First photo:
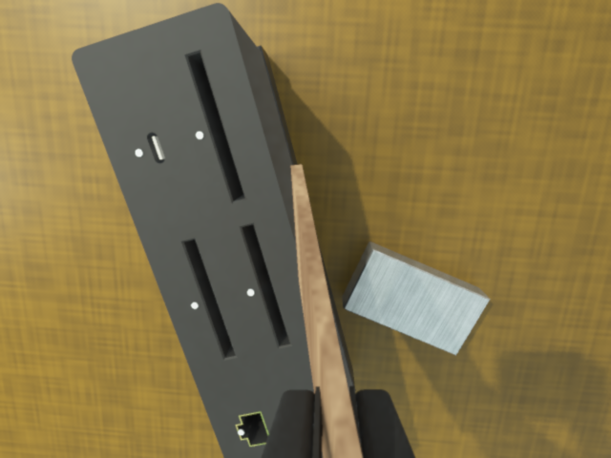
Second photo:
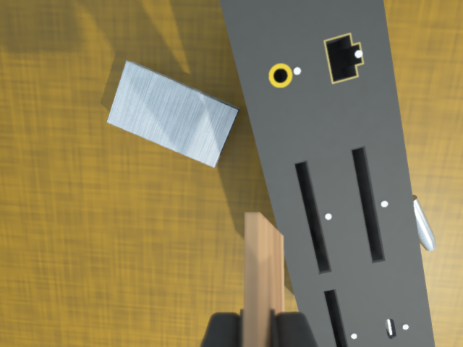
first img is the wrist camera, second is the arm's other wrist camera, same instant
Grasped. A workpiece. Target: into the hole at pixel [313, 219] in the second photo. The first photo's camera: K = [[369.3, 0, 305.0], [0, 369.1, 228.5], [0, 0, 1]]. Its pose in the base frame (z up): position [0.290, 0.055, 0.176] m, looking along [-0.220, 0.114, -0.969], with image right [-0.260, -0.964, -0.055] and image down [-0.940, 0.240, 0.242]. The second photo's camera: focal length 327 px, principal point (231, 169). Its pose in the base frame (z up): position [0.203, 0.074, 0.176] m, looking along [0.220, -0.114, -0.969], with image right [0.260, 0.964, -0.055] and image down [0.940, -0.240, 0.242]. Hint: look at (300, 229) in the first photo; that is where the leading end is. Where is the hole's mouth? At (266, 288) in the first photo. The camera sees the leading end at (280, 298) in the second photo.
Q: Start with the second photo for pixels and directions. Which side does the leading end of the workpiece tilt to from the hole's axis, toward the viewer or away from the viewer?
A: away
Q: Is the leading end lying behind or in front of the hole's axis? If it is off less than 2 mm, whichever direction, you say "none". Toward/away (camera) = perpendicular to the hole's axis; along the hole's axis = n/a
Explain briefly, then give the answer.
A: The second photo: leading end at (280, 298), hole at (313, 219)
The first photo: leading end at (300, 229), hole at (266, 288)
Let g be the gap along the axis, d the offset away from the second photo's camera, and s the offset to the right in the second photo
s ≈ -17.3 mm
In the second photo it looks 18.8 mm out along the axis: 0.42 g + 0.89 d + 0.16 s = 18.8
In the first photo it looks -17.1 mm out along the axis: 0.42 g - 0.71 d + 0.56 s = -17.1
Solving: g = 13.0 mm, d = 18.1 mm
Answer: behind
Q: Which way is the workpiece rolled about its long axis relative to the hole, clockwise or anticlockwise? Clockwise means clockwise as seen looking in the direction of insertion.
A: clockwise
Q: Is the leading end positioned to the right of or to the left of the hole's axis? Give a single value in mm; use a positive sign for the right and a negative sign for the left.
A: -17.3
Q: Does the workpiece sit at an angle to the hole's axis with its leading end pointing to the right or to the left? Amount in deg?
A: 1° right
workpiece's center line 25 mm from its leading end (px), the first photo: (312, 309)
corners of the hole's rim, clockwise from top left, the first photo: (241, 227), (253, 224), (290, 344), (279, 347)
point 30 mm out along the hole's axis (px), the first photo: (246, 340)
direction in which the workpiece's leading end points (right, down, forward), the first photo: [-0.12, -0.67, 0.73]
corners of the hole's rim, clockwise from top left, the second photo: (294, 164), (305, 161), (330, 270), (319, 272)
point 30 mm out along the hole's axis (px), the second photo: (335, 265)
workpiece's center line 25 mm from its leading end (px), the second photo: (273, 310)
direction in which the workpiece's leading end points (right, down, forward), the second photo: [0.21, 0.25, 0.94]
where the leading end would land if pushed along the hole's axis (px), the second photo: (277, 276)
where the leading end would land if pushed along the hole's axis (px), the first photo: (303, 219)
